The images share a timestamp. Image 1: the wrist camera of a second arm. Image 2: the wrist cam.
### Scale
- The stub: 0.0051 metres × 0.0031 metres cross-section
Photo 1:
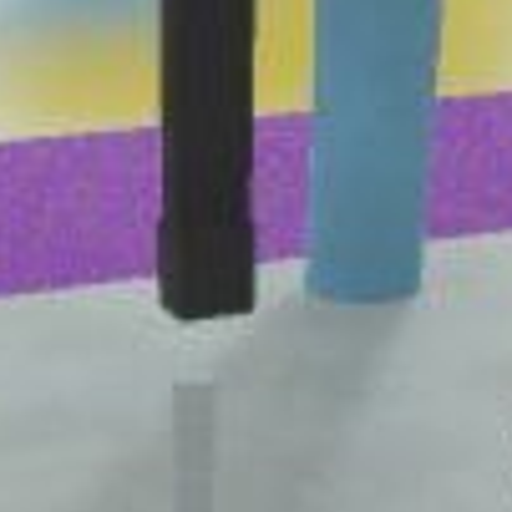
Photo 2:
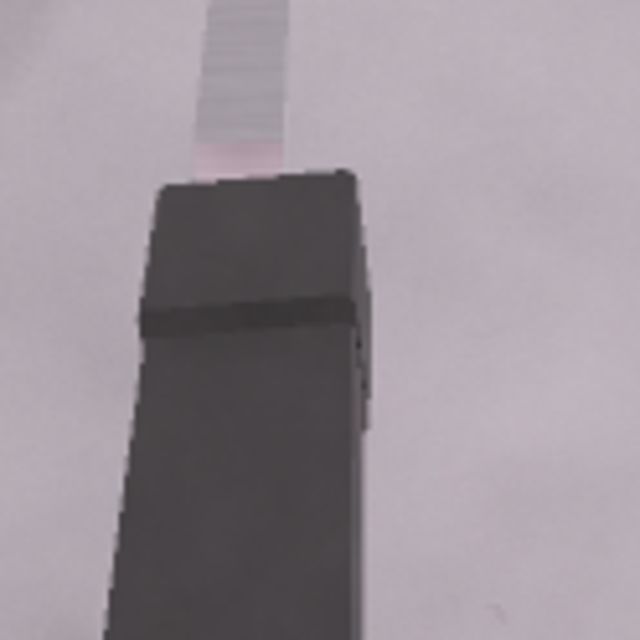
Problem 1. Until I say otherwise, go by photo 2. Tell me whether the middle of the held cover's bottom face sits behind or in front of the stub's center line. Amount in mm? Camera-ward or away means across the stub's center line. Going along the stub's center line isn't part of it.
1 mm in front
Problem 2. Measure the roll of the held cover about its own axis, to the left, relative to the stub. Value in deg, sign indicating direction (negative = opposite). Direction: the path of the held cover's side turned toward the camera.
+4
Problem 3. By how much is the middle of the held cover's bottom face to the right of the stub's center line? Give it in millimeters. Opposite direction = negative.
+2
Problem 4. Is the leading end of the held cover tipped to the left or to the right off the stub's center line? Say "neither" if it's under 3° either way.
neither
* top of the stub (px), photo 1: (194, 378)
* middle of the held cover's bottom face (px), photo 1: (205, 309)
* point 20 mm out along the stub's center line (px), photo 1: (196, 230)
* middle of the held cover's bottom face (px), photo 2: (265, 241)
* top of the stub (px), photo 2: (239, 165)
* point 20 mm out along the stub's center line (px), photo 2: (226, 369)
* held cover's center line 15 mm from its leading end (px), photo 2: (252, 413)
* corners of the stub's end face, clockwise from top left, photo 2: (192, 143), (283, 140), (285, 187), (196, 190)
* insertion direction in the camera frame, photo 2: [-0.05, -0.63, 0.77]
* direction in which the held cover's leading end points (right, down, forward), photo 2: [-0.03, -0.64, 0.76]
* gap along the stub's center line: 9 mm
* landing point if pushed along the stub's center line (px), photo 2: (269, 154)
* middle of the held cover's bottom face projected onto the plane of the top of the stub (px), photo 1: (204, 376)
